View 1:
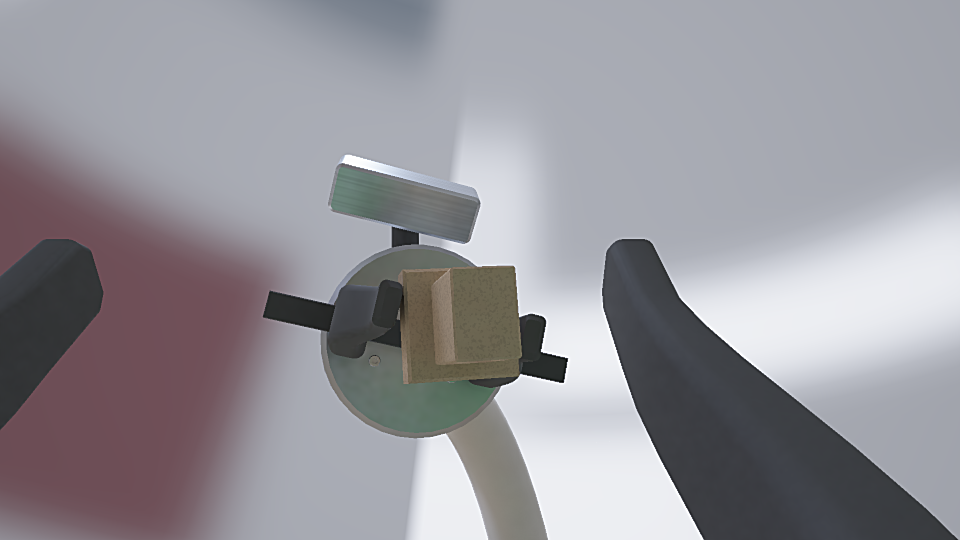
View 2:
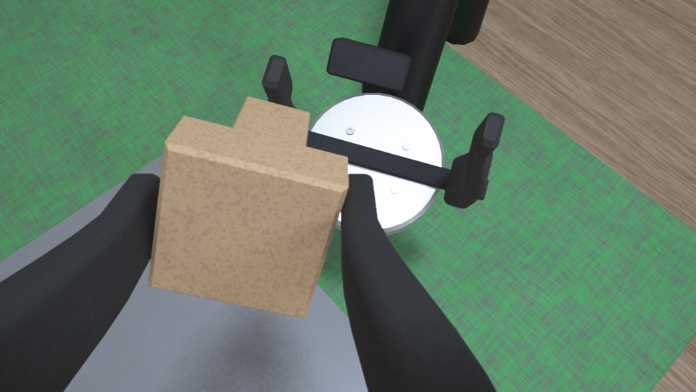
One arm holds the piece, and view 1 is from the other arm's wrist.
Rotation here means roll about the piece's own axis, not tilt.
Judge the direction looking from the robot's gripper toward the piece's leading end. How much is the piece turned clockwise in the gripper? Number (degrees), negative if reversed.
16

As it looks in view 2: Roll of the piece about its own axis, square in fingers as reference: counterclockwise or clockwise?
Clockwise

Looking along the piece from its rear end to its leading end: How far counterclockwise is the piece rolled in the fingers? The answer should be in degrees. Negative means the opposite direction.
-16
